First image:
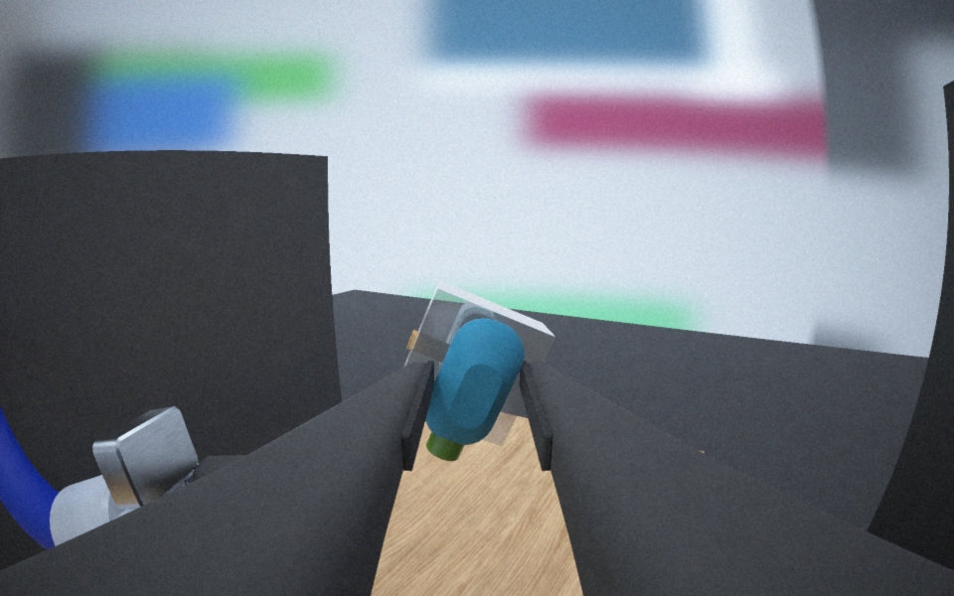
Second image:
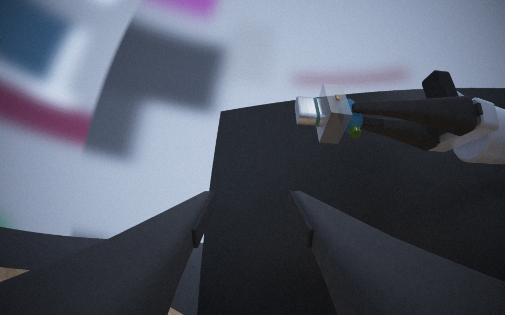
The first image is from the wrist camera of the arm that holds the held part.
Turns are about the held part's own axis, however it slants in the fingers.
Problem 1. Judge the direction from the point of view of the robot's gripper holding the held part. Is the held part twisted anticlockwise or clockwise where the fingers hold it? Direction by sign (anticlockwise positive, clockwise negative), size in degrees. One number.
-23

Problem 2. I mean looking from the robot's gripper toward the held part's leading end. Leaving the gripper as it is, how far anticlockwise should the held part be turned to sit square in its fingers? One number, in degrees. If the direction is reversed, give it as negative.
23

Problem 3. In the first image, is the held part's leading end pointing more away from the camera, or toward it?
Away
